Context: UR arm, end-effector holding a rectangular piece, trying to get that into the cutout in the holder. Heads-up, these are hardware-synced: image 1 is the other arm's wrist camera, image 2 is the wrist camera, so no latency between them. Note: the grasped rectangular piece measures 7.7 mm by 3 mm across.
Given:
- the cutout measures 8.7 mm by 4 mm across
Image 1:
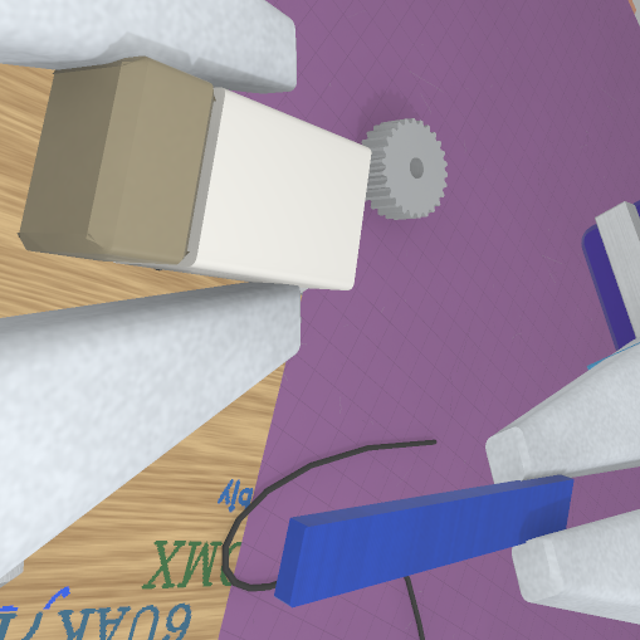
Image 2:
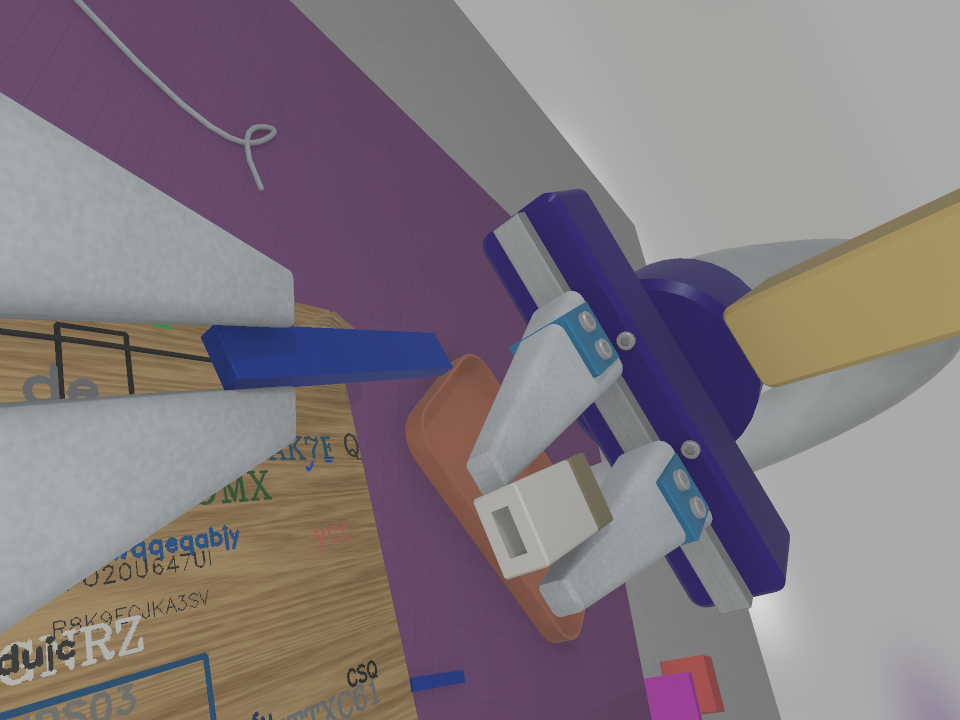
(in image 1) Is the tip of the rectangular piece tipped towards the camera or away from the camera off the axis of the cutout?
away
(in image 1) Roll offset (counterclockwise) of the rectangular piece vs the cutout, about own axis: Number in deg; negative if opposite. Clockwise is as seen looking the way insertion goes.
6
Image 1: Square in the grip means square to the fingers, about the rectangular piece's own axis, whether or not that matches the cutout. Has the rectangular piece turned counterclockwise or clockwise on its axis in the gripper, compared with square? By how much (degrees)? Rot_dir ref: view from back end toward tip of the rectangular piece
counterclockwise, 32°
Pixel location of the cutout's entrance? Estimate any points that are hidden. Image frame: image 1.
(326, 217)
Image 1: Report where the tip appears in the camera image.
(289, 562)
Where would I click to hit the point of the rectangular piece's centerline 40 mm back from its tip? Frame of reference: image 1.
(525, 510)
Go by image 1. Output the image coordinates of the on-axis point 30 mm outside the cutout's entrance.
(469, 256)
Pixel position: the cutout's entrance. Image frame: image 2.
(509, 532)
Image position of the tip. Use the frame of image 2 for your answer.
(438, 354)
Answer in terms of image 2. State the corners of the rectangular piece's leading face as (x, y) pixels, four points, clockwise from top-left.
(423, 341), (434, 332), (453, 367), (442, 376)
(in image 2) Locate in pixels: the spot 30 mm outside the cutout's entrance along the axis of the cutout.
(392, 597)
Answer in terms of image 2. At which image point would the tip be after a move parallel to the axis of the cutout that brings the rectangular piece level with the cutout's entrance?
(439, 354)
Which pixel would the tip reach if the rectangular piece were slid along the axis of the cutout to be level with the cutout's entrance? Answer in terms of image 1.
(286, 563)
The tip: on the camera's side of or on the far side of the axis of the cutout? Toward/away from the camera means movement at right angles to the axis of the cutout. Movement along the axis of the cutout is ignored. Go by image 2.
far side
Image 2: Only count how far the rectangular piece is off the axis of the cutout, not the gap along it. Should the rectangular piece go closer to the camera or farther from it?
Closer
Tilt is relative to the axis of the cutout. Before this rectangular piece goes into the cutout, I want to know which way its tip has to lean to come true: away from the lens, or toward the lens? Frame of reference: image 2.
Toward the lens
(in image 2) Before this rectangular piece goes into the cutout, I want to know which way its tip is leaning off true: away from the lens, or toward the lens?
Away from the lens
